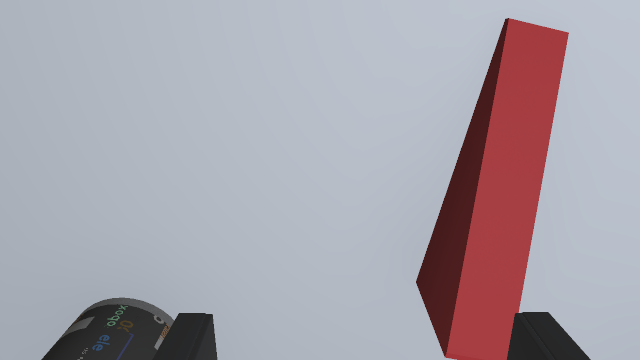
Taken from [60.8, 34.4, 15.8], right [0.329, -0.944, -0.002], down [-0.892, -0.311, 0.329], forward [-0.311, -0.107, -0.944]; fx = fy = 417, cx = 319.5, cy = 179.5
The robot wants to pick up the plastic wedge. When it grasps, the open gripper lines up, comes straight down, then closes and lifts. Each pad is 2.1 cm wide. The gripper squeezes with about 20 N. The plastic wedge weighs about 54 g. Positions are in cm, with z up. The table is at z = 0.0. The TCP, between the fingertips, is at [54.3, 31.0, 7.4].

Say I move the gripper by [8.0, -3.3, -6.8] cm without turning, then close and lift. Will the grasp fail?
No.

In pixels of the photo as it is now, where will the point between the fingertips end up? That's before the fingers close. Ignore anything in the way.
[514, 59]
